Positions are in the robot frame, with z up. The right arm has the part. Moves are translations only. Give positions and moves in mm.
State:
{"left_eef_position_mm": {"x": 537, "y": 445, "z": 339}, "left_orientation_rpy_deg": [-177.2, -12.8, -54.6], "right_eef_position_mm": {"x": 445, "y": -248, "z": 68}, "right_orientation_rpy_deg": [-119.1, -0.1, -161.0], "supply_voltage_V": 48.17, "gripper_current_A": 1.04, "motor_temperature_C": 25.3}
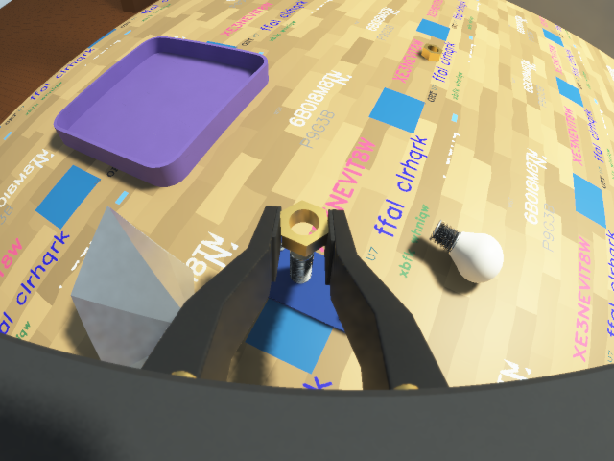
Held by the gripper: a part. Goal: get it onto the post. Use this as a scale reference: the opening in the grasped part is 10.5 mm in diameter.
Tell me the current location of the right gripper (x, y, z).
{"x": 445, "y": -248, "z": 68}

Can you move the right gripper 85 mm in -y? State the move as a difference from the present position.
{"x": 0, "y": -85, "z": 0}
